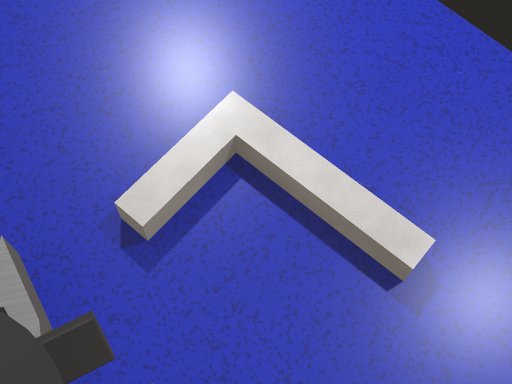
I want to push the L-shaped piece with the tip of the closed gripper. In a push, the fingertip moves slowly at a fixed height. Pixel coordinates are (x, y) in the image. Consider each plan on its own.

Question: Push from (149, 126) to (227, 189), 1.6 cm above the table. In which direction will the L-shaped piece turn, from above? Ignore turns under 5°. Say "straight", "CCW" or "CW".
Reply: CCW

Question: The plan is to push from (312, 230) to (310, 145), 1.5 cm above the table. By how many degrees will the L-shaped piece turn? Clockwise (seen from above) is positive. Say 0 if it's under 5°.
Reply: -26

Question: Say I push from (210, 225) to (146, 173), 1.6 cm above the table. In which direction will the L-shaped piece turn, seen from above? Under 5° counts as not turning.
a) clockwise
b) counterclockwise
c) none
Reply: a
